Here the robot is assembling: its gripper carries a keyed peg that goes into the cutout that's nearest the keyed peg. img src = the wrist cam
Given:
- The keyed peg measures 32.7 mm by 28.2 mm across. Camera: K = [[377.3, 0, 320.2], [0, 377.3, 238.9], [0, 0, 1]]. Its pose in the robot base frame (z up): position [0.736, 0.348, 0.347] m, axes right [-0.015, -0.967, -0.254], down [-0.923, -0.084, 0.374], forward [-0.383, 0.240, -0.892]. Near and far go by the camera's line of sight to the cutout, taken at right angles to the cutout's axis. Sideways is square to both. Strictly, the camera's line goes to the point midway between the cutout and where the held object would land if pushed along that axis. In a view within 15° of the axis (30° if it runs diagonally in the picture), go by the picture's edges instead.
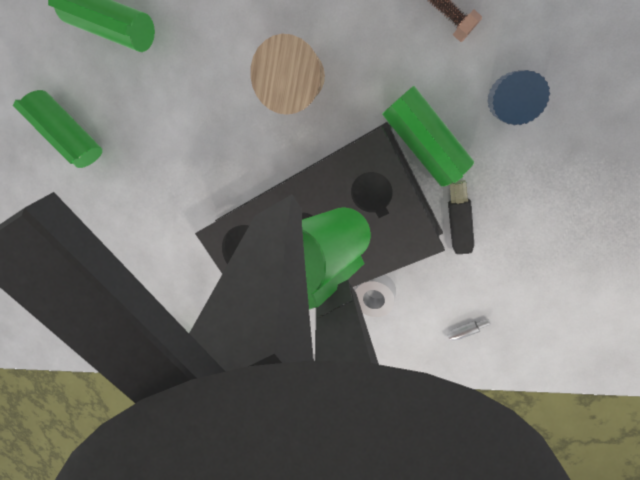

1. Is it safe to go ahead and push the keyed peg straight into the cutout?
Not yet. Tilt the keyed peg's back end 10 deg right and 8 deg away from the camera, pivoting on its tip. Turn it 2 deg counterclockwise, as seen from its back end. Move the keyed peg 3 mm right and 4 mm toward the camera. Then slide it straight in.

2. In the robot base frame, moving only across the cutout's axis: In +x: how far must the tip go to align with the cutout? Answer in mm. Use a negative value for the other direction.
3

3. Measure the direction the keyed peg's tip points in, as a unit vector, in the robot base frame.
[-0.19, -0.11, -0.97]

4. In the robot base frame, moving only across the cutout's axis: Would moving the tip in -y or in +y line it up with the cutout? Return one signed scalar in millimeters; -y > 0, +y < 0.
4

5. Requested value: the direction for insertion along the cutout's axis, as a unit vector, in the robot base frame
[0.00, 0.00, -1.00]

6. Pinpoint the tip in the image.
[344, 233]

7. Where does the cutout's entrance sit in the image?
[371, 192]

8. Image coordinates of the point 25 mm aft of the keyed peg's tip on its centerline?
[329, 242]

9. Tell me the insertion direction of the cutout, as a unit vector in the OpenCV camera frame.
[0.25, -0.37, 0.89]

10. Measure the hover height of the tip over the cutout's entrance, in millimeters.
75

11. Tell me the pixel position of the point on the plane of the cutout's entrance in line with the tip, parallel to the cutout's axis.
[365, 195]

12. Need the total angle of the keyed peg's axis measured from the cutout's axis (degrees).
13
